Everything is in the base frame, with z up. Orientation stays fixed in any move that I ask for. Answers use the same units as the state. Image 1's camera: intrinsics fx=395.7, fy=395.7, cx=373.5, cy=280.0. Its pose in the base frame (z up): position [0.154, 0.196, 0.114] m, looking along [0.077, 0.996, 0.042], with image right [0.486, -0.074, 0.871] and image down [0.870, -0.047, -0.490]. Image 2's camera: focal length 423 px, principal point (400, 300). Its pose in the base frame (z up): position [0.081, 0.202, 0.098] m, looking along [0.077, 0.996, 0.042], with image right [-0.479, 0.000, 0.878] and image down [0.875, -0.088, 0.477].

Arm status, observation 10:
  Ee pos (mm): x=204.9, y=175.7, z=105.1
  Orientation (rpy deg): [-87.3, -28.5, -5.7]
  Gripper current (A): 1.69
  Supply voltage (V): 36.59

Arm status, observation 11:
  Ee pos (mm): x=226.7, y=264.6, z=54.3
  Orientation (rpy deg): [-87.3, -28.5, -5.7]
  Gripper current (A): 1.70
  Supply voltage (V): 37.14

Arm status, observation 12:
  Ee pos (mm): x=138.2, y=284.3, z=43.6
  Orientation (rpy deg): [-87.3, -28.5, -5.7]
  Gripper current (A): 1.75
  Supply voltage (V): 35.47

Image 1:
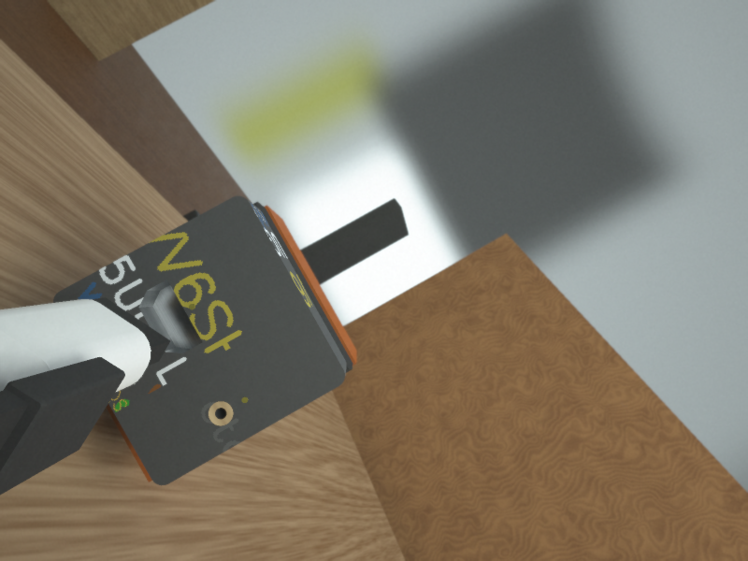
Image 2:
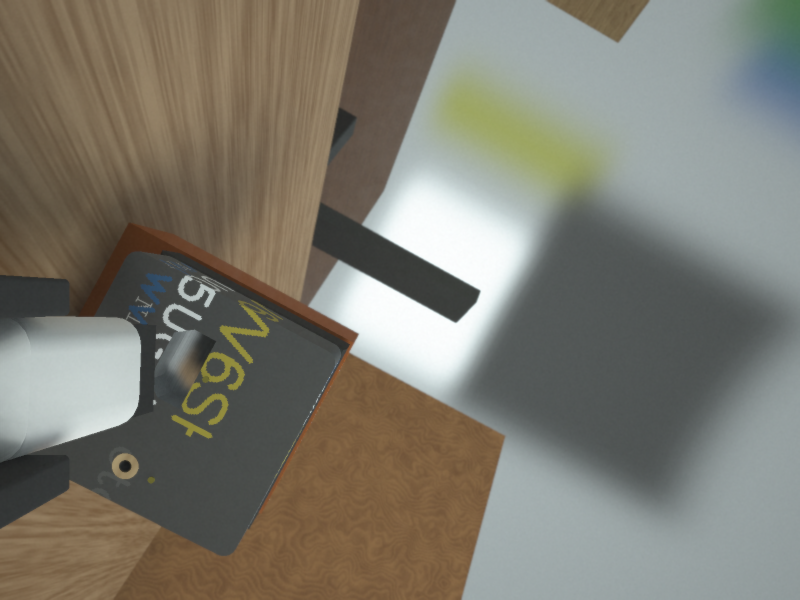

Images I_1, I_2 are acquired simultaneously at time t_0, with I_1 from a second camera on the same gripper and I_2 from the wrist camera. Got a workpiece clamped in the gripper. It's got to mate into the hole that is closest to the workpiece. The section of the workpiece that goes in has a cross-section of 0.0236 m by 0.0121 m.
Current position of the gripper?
x=138.2, y=284.3, z=43.6
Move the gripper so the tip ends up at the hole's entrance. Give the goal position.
x=138.5, y=298.5, z=49.3
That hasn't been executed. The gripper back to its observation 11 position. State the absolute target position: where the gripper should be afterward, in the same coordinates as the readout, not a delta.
x=226.7, y=264.6, z=54.3
